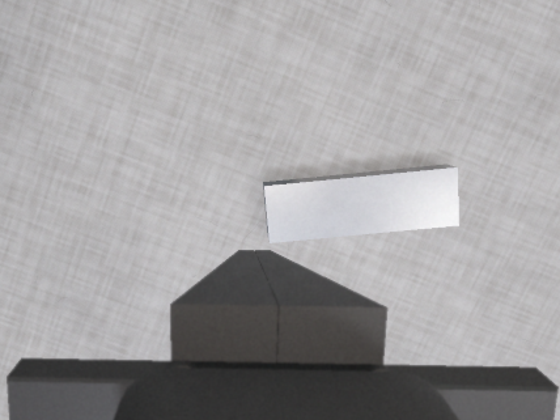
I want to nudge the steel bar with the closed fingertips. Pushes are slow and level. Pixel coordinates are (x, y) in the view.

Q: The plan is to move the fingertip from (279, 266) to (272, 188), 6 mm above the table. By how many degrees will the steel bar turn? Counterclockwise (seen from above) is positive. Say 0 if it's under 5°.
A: -30
